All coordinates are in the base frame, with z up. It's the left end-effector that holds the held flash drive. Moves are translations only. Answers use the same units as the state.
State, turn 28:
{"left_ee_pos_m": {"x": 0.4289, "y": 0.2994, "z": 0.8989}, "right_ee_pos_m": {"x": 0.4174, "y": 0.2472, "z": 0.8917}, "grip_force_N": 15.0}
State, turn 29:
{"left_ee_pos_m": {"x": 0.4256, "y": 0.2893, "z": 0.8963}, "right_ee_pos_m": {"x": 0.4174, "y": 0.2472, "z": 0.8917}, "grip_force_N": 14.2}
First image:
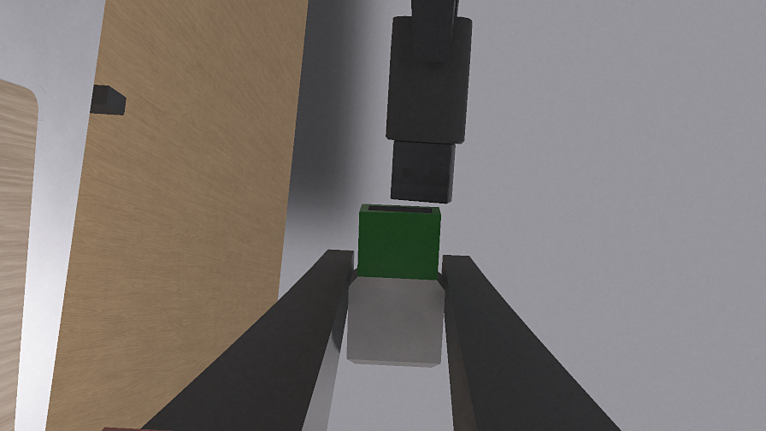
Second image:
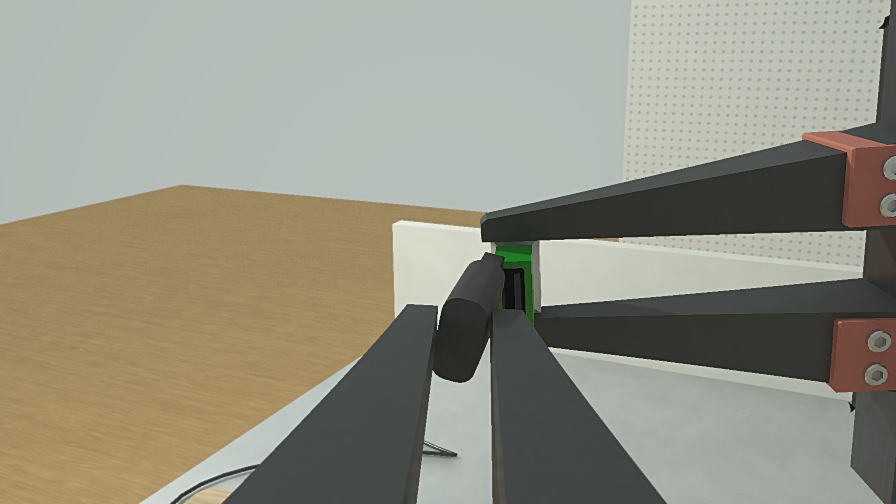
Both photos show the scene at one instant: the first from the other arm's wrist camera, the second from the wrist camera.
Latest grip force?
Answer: 14.2 N
